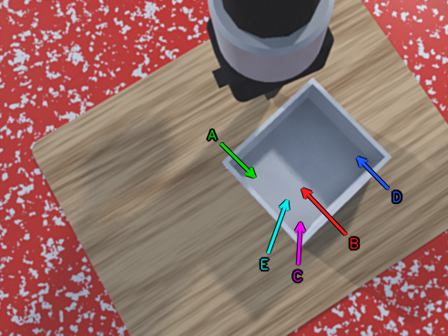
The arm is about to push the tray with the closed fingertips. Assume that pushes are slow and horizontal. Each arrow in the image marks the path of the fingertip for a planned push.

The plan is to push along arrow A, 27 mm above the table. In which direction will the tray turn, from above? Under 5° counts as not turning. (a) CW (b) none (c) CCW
c
